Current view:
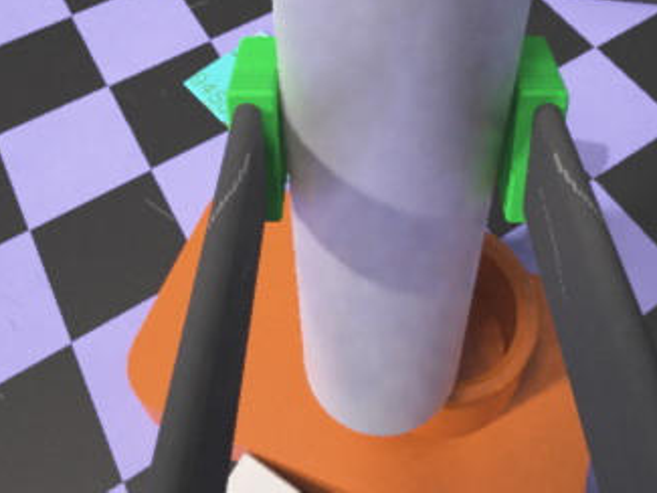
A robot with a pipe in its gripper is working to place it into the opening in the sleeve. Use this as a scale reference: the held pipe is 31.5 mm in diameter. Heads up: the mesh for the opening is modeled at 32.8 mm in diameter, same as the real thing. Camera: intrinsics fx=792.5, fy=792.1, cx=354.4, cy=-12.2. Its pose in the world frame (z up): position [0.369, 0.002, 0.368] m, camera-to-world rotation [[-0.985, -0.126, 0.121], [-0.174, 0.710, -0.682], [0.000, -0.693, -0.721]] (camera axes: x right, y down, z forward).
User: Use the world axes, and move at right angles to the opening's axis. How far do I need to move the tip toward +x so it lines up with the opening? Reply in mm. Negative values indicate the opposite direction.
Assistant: -12.5
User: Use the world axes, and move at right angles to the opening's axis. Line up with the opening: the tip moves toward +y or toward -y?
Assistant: -y
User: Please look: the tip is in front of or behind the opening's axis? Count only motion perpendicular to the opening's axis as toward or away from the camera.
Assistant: In front
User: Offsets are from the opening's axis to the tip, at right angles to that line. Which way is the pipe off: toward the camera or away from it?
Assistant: Toward the camera, 16.8 mm.
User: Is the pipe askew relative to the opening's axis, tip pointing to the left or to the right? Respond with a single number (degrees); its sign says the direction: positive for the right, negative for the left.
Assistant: 1
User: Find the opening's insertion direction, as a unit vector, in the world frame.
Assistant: [0.00, 0.00, -1.00]
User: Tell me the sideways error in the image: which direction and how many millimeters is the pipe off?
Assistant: Left, 12.2 mm
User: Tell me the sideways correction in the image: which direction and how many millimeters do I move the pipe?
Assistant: Right, 12.2 mm
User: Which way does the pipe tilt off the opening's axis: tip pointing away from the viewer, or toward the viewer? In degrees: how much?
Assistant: 5 degrees toward
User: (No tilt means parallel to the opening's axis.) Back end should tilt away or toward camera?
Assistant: toward
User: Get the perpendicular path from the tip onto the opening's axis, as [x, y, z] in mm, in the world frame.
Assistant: [-12.5, -16.6, 0.0]
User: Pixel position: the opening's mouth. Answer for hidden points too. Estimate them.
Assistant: [446, 301]
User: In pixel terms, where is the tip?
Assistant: [381, 353]
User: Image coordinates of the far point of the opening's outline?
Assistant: [453, 235]
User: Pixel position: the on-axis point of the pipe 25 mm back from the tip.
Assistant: [384, 292]
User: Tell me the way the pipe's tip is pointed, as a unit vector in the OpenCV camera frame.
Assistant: [0.00, 0.75, 0.66]
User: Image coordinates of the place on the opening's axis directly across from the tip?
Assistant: [449, 285]
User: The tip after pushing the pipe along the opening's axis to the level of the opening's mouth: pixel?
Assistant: [380, 367]
